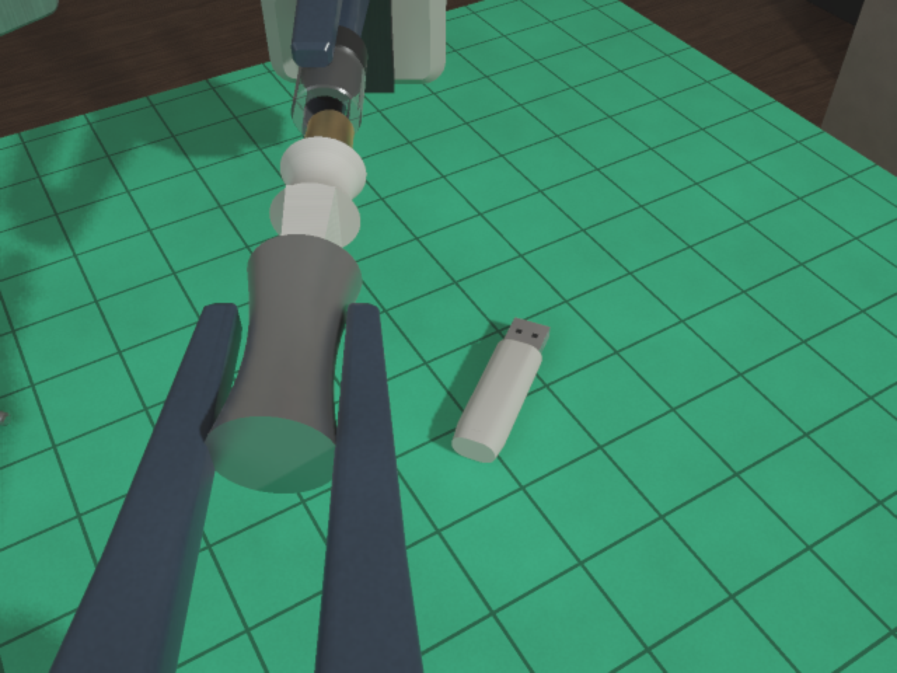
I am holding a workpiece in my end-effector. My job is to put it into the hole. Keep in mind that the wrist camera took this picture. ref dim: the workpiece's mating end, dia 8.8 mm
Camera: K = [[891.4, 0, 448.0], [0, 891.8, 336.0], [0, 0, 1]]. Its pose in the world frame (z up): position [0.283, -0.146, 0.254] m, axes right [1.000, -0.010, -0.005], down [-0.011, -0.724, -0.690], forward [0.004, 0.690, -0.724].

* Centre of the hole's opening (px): [326, 116]
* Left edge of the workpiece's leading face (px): [310, 123]
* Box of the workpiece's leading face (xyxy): [310, 110, 351, 144]
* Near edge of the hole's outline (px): [328, 97]
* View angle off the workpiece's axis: 35.9°
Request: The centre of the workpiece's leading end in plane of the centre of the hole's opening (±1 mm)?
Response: No
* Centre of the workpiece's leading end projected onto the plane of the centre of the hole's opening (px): [336, 91]
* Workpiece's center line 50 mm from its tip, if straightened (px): [304, 326]
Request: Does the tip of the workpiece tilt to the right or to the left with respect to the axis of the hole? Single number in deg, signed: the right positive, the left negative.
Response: 1.4
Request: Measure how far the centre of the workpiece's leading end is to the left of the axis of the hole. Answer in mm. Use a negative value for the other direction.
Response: -1
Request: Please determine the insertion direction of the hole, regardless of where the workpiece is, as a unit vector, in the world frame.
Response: [0.00, 1.00, 0.03]
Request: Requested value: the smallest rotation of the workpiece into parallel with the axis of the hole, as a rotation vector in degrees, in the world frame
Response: [0, 0, 1]
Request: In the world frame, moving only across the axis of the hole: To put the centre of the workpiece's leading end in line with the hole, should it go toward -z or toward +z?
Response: -z
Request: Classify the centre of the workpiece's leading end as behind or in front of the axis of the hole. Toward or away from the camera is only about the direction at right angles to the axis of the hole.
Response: In front
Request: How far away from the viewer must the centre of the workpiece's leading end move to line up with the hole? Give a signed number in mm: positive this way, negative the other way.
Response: 6
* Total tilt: 1.4°
